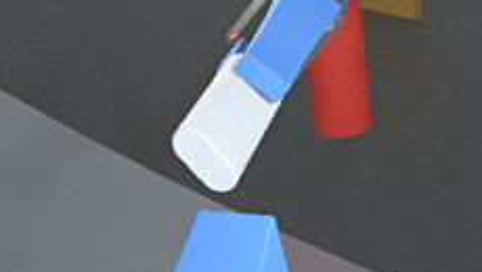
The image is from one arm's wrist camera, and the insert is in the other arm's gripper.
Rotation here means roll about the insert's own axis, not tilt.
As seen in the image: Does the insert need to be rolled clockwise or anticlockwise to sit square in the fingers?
Anticlockwise

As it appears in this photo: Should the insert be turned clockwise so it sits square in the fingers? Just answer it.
No

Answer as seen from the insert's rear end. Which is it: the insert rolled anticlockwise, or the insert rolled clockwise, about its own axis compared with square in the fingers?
Anticlockwise

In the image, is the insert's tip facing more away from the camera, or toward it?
Toward
